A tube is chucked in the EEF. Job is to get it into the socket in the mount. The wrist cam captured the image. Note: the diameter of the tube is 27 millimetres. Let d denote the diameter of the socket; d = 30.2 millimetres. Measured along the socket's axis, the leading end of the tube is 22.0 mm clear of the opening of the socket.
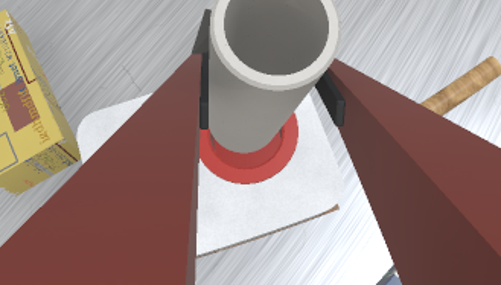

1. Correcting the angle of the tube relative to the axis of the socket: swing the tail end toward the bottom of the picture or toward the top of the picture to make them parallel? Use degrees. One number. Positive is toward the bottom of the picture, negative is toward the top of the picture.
-3
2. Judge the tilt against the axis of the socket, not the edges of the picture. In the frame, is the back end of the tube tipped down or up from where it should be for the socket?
down
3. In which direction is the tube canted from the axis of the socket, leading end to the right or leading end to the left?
left
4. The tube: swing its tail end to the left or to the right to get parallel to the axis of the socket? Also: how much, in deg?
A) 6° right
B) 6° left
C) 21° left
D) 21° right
B
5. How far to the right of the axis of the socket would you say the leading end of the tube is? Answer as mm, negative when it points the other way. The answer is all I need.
0
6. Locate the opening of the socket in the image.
(245, 131)
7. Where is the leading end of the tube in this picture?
(243, 117)
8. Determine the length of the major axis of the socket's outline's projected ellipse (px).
73
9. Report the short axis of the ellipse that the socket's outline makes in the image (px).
70
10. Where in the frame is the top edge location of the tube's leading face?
(243, 83)
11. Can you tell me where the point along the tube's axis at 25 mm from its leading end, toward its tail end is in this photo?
(248, 103)
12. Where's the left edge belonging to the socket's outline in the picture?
(209, 132)
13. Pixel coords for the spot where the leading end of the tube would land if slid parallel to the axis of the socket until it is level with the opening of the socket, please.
(245, 129)
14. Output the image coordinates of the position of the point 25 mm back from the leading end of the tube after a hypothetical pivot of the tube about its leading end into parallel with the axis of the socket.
(240, 100)
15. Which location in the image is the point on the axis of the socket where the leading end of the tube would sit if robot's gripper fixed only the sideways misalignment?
(243, 119)
